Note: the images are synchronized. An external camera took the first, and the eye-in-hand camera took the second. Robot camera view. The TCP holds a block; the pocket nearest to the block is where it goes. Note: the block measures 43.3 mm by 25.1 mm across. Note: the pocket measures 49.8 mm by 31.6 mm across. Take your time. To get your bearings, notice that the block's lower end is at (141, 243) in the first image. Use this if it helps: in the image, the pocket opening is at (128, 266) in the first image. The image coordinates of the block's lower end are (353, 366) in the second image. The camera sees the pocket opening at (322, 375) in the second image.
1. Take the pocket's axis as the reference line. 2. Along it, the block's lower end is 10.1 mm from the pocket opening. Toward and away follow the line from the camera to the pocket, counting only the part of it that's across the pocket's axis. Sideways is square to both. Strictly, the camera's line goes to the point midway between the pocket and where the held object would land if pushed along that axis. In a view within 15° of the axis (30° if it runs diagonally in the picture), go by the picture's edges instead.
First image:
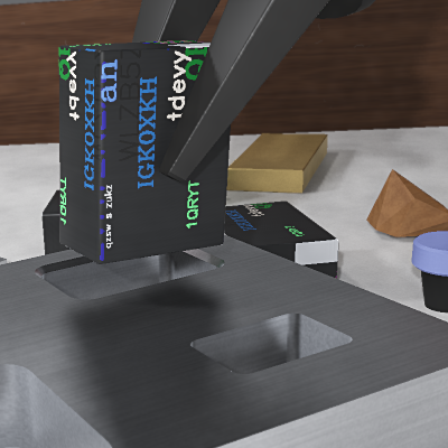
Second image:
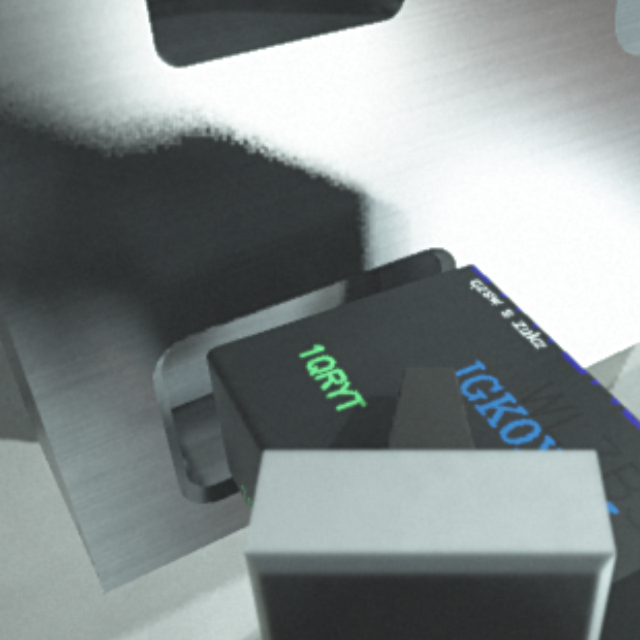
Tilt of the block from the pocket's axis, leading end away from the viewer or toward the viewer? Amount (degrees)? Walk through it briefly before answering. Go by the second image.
Leading end at (353, 366)
10 mm back along its center line: (383, 406)
If it were straight, that would be at (387, 404)
The difference has a component of 1.4 px toward the viewer
At about 4.35 px/mm, that's 1.4 / 4.35 = 0.3 mm
Its rear end leans asin(0.3 / 10) = 2° that way, so its leading end points away from the viewer
Final answer: Away, 2°

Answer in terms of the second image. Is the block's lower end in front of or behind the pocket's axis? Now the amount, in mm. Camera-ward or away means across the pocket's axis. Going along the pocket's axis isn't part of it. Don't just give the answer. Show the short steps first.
The second image: leading end at (353, 366), pocket at (322, 375)
The first image: leading end at (141, 243), pocket at (128, 266)
Let g be the gap along the axis, d the offset away from the second image's camera, and s the offset to the right in the second image
s ≈ 4.6 mm
In the second image it looks 1.9 mm out along the axis: 0.73 g + 0.68 d - 0.01 s = 1.9
In the first image it looks 4.0 mm across the axis (right is positive): -0.83 d - 0.56 s = 4.0
Solving: g = 10.0 mm, d = -7.9 mm
Final answer: In front, 7.9 mm

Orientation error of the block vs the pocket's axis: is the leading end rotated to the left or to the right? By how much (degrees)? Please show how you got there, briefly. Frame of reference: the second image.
Leading end at (353, 366)
10 mm back along its center line: (383, 406)
If it were straight, that would be at (387, 404)
The difference has a component of 4.1 px to the left
At about 6.9 px/mm, that's 4.1 / 6.9 = 0.6 mm
Its rear end leans asin(0.6 / 10) = 3° that way, so its leading end points to the right
Final answer: Right, 3°

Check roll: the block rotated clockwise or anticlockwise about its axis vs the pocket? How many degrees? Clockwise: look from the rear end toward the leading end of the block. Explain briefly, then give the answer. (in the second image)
Across its leading end, its midline runs from (217, 415) to (474, 323)
Matched to the pocket, that would run from (217, 415) to (474, 323)
So it's rolled about 0°
Final answer: 0°

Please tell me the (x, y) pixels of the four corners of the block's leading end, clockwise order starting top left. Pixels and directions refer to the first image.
(58, 242), (178, 225), (225, 244), (98, 265)

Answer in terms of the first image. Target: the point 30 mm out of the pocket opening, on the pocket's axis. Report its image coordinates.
(125, 173)

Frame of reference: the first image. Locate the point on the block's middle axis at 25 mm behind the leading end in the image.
(143, 161)

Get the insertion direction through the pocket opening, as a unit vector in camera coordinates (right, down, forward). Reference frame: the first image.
[0.07, 0.93, 0.36]

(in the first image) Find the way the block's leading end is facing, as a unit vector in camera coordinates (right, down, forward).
[0.01, 0.94, 0.34]

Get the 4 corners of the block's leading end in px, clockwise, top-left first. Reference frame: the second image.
(204, 348), (476, 259), (472, 381), (229, 474)

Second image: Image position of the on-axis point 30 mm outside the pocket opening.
(420, 492)

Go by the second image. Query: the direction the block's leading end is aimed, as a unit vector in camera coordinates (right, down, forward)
[-0.49, -0.54, 0.69]

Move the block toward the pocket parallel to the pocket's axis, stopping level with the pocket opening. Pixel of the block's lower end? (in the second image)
(322, 331)

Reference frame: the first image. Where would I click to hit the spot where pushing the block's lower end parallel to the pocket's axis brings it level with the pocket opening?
(142, 275)
